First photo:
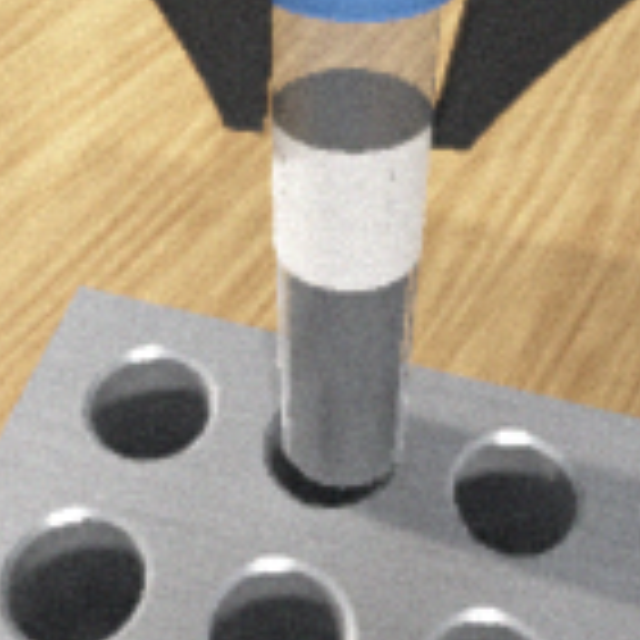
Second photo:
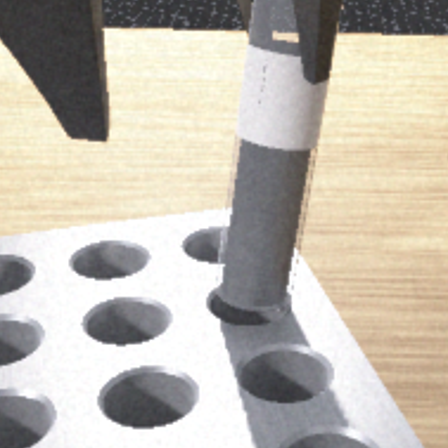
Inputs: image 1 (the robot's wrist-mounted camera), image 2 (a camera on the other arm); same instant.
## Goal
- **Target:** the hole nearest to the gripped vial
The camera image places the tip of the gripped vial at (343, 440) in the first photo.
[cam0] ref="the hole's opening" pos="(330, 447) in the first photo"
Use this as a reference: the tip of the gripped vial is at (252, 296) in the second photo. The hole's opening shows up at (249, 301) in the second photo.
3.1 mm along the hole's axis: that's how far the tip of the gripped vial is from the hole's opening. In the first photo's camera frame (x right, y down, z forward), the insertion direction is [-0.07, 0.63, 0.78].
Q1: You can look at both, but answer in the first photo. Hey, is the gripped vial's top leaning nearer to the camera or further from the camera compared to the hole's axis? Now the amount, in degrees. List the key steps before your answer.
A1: If it were straight, the gripped vial would be seen about 29° from end-on
It's seen about 39° from end-on
Its top leans 39 - 29 = 10° further from the camera, so its lower end points nearer to the camera
Answer: Further, 10°
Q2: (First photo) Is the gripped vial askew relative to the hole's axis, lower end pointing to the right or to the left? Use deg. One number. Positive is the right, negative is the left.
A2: 4
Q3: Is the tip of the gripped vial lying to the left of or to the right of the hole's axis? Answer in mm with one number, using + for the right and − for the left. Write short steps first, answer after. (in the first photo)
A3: Lower end at (343, 440), hole at (330, 447)
Gap along the axis ≈ 3.1 mm
Pushed straight in, it lands at (342, 448)
Its miss has a component of 11.8 px to the right
Scale that way ≈ 5.09 px/mm
Offset = 11.8 / 5.09 = 2.3 mm
Answer: 2.3
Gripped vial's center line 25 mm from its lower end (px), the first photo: (345, 349)
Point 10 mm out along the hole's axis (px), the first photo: (333, 422)
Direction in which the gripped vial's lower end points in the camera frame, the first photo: [-0.02, 0.76, 0.65]
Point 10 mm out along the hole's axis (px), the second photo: (249, 273)
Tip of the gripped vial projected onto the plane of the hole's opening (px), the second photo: (252, 304)
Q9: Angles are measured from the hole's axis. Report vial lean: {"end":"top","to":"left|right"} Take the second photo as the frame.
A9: {"end":"top","to":"right"}
